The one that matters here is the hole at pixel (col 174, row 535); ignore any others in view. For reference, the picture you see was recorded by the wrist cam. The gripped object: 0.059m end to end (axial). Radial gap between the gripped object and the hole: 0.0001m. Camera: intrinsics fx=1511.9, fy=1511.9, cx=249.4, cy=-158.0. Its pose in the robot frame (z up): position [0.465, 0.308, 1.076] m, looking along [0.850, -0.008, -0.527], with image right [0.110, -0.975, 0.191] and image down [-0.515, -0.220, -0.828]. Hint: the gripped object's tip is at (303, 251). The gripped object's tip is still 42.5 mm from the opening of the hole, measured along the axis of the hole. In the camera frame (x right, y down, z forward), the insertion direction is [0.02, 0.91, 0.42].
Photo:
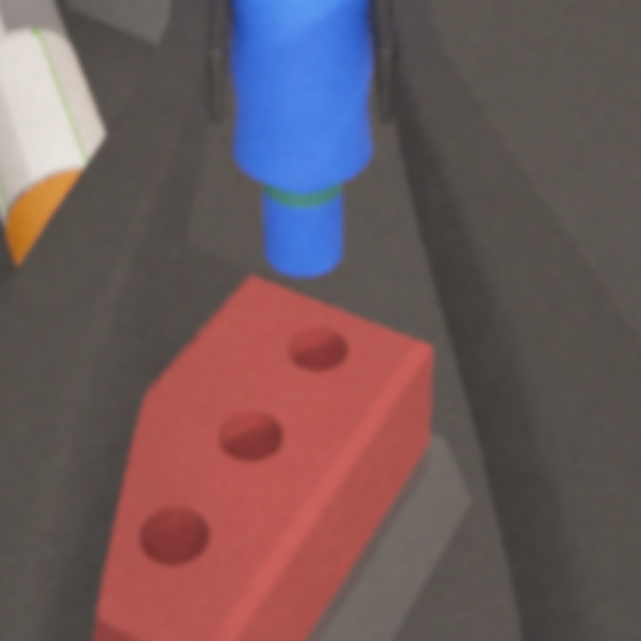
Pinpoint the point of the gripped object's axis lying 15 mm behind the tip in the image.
(302, 125)
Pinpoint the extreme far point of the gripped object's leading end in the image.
(300, 227)
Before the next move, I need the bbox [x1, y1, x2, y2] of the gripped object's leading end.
[264, 227, 342, 276]
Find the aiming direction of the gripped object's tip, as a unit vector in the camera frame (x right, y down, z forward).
[0.02, 0.92, 0.38]
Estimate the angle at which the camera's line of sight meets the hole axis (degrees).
41
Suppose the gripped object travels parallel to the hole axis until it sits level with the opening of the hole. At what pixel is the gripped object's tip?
(306, 549)
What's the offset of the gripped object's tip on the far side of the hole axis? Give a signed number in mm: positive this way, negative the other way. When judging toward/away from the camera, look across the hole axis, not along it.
-2.7
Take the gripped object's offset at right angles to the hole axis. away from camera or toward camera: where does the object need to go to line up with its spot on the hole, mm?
away from camera, 2.7 mm
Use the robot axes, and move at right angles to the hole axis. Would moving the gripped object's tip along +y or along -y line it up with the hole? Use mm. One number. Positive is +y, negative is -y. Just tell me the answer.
+14.8
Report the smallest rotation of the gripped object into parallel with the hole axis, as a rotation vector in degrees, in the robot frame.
[0, -2, 1]
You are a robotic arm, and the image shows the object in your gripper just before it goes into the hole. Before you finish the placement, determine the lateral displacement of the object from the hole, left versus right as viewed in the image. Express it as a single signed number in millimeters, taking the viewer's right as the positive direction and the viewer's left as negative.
+14.9 mm
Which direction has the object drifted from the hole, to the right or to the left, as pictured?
It has drifted to the right.
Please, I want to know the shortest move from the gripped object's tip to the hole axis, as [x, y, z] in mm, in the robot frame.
[0.5, 14.8, -3.5]
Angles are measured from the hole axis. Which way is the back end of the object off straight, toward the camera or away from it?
Away from the camera, by 2°.
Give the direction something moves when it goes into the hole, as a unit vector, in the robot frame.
[-0.11, -0.22, -0.97]
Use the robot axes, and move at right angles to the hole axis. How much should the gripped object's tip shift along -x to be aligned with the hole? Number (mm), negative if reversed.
-0.5
